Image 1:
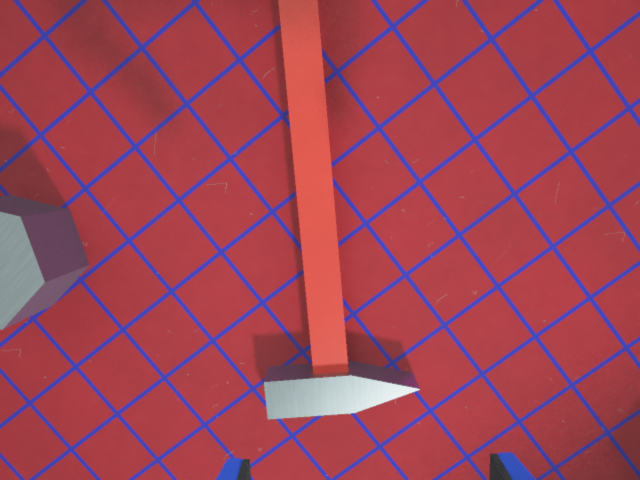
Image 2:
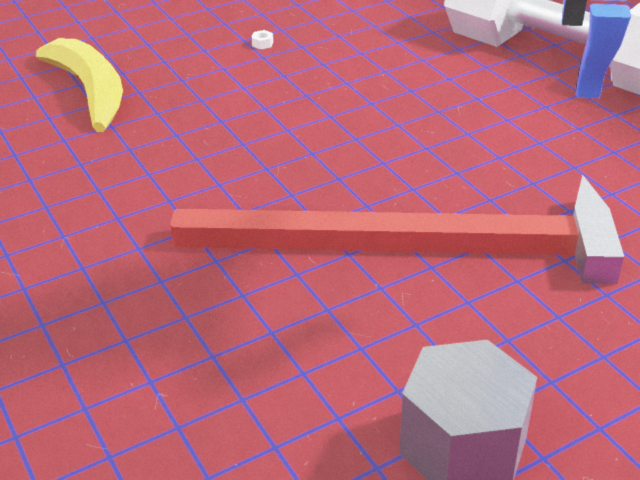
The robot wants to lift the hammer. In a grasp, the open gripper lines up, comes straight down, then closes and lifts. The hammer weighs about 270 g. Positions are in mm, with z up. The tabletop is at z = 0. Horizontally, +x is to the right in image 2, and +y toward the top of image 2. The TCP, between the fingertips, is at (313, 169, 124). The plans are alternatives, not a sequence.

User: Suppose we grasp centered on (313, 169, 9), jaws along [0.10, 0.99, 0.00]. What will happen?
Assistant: It's held firmly, and lifts cleanly.

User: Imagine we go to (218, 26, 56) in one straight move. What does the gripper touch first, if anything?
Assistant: Nothing

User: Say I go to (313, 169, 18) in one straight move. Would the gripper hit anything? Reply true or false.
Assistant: false

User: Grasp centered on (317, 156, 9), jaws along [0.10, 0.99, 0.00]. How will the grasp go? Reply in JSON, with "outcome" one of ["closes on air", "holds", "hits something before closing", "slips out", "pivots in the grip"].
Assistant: {"outcome": "holds"}

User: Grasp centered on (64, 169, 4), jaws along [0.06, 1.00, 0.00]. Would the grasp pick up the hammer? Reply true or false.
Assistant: false

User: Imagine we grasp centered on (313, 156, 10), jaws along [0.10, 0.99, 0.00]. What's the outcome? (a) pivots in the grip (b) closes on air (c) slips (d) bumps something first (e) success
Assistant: e
